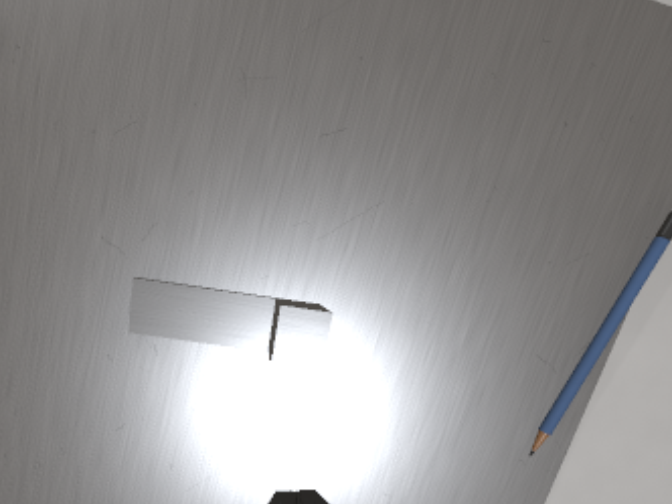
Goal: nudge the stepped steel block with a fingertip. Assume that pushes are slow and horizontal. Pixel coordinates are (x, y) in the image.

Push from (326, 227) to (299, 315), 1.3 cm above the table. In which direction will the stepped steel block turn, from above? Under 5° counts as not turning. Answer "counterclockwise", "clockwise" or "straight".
clockwise

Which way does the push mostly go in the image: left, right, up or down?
down
